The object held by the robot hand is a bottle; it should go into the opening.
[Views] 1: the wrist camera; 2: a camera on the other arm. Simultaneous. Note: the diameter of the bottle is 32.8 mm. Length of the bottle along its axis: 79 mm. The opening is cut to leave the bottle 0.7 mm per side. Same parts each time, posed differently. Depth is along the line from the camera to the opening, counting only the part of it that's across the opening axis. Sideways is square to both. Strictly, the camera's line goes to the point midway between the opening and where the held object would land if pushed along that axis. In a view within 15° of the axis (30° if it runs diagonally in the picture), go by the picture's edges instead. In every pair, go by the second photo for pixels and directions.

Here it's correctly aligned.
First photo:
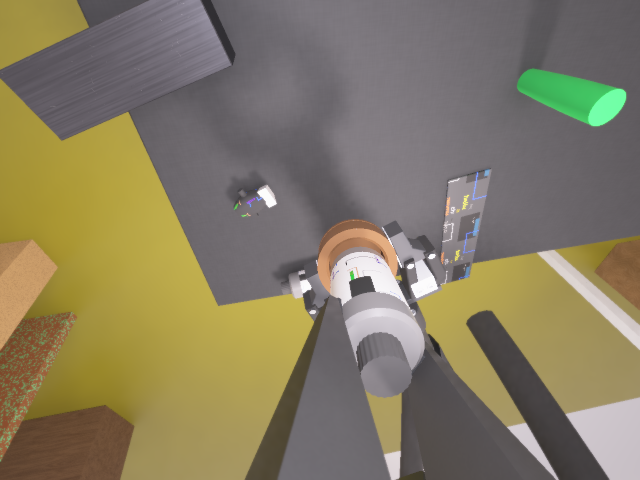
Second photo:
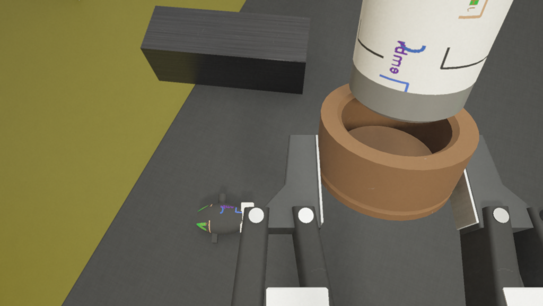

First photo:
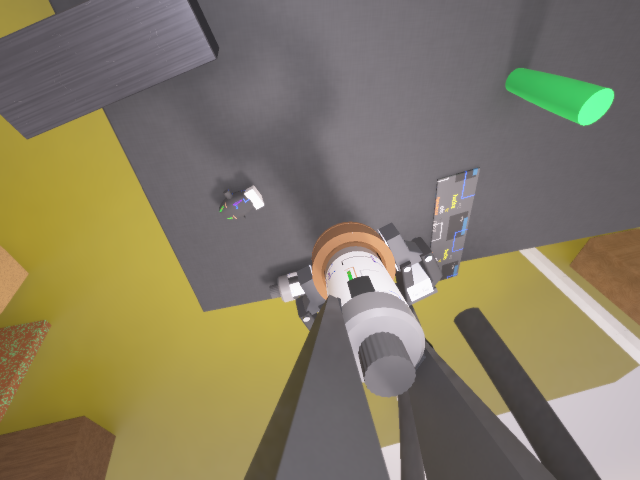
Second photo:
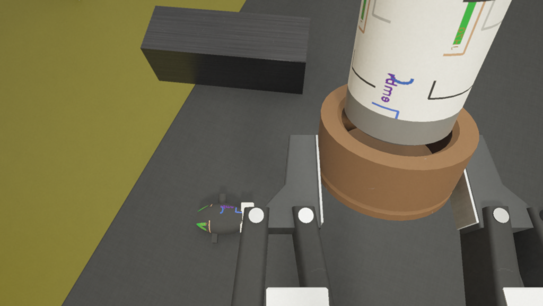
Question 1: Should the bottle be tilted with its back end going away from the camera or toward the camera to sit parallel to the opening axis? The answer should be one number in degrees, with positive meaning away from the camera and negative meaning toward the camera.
0
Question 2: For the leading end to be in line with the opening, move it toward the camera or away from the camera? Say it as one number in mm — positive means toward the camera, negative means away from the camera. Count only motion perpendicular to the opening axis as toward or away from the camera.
0
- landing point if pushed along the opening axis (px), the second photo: (395, 116)
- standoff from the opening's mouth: 0 mm

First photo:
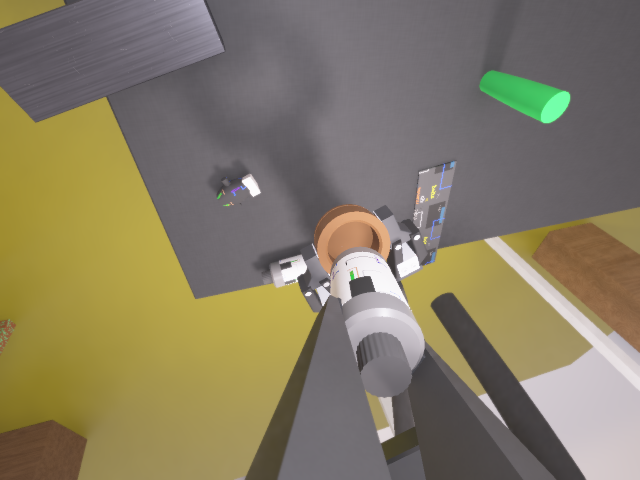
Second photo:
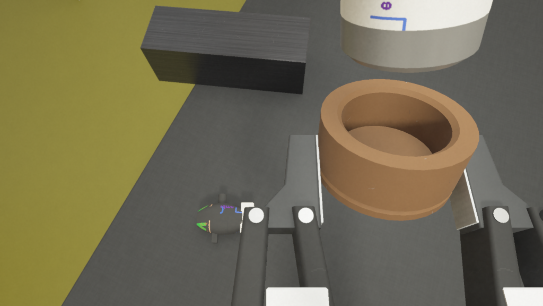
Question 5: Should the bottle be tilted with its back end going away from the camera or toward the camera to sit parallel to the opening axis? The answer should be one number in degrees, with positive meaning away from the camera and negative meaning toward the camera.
-2
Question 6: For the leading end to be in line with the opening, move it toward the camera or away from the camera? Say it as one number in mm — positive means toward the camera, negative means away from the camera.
-6
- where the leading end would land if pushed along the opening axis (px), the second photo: (383, 124)
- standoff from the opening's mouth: 25 mm

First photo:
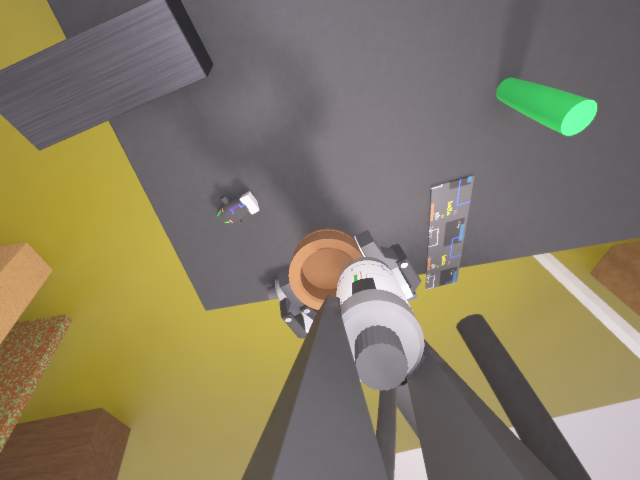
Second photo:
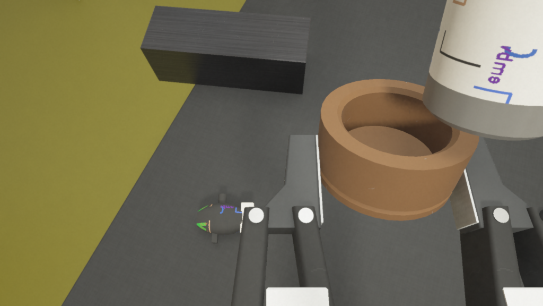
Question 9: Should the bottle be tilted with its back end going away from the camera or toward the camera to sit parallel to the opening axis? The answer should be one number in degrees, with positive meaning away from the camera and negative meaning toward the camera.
-7
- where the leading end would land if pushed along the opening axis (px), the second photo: (471, 137)
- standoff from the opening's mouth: 9 mm
